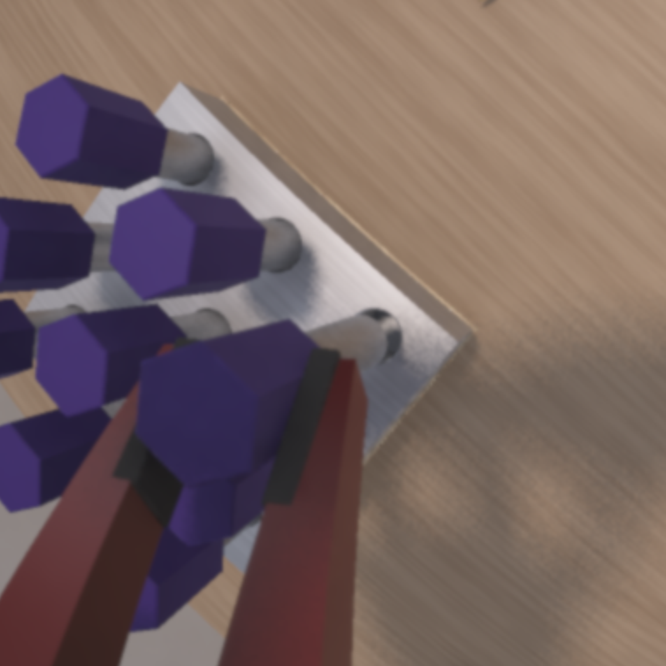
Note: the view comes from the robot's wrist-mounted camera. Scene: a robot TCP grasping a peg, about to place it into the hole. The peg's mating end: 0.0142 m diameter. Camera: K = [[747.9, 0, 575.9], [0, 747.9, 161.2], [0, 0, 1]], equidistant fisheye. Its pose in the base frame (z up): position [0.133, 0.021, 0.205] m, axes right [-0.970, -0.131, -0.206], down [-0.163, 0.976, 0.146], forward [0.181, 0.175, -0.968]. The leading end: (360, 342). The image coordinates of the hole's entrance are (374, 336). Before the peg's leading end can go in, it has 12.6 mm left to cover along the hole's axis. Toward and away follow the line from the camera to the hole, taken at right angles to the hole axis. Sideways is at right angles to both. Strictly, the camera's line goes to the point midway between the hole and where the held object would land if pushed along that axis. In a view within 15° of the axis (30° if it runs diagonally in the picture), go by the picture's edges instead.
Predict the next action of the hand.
It's lined up and straight, so guide it straight in.
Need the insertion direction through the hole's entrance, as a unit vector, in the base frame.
[0.16, 0.28, -0.95]
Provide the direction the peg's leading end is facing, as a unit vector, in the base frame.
[0.16, 0.28, -0.95]
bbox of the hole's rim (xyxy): [349, 309, 400, 362]
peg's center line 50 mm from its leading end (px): (290, 374)
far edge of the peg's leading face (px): (338, 352)
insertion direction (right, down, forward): [0.00, 0.11, 0.99]
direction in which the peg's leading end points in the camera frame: [0.00, 0.11, 0.99]
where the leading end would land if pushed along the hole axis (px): (373, 336)
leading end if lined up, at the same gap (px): (362, 342)
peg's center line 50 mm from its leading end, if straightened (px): (290, 374)
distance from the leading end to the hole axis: 0 mm
